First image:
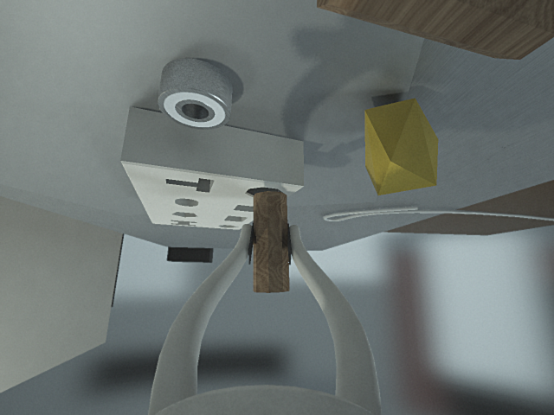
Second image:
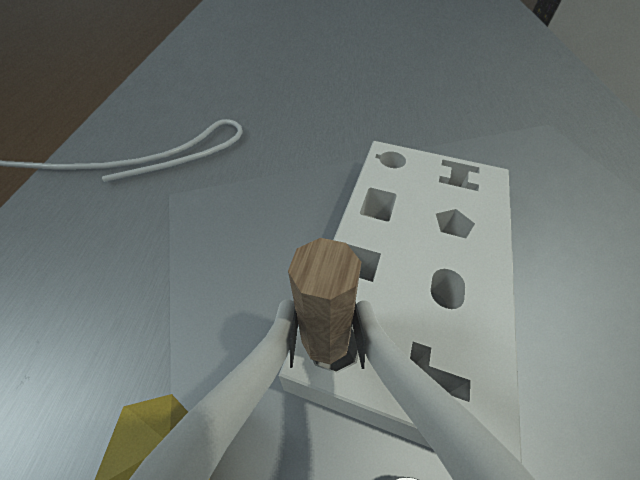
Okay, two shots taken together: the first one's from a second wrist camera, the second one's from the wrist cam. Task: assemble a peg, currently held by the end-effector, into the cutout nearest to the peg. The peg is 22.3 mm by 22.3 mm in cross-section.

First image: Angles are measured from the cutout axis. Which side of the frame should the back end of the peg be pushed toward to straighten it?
Left
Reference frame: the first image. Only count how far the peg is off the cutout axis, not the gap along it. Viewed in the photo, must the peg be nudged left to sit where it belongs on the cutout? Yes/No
Yes
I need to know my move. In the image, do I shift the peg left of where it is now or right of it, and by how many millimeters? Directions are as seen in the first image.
Left of it, 4 mm
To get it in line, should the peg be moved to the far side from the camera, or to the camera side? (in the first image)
To the camera side, 1 mm.
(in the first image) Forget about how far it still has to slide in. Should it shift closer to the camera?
Yes
